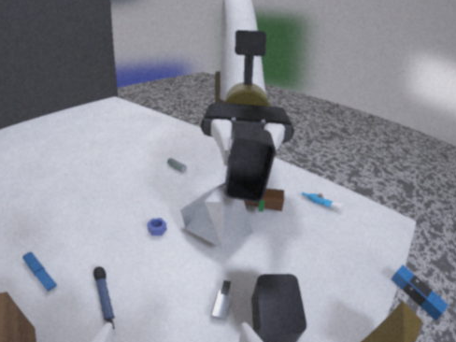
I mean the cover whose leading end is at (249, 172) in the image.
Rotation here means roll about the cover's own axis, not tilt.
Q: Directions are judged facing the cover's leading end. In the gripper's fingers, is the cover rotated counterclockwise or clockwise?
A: clockwise

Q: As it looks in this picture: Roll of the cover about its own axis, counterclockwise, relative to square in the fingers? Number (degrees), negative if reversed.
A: -5

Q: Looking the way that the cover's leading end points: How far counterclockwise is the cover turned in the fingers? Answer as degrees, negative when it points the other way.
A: 5

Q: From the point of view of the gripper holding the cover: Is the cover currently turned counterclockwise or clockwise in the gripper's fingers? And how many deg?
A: counterclockwise, 5 degrees

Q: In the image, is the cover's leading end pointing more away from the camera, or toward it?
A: toward
